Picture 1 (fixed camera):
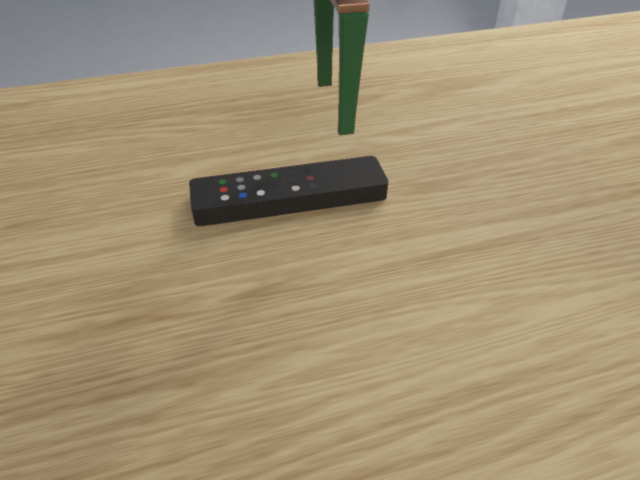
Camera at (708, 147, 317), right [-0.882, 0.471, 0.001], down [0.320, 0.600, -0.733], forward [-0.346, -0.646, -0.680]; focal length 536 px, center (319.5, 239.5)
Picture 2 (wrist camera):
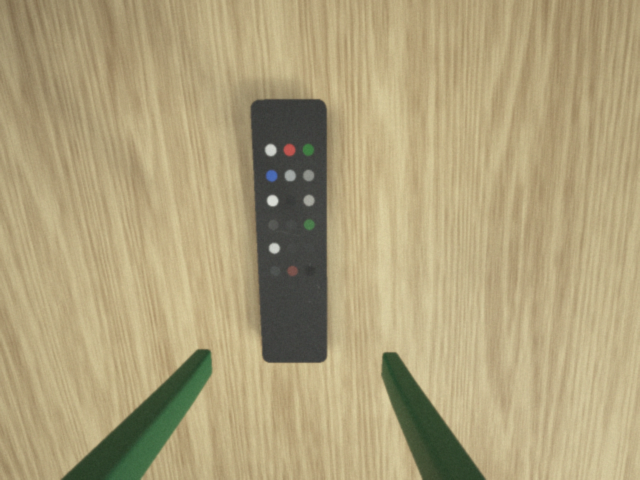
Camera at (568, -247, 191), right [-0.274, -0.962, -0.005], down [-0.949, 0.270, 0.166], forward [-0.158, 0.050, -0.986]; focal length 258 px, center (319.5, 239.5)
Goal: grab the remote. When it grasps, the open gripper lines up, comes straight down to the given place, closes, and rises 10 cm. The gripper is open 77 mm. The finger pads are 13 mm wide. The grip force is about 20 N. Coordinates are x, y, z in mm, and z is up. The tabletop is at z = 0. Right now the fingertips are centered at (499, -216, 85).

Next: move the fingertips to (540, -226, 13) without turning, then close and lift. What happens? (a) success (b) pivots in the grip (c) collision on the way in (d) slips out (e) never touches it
a

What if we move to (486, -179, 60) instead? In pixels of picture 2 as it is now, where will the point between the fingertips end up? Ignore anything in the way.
(246, 371)

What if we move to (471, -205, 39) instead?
(300, 360)

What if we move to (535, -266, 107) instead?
(402, 277)

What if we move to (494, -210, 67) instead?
(293, 352)
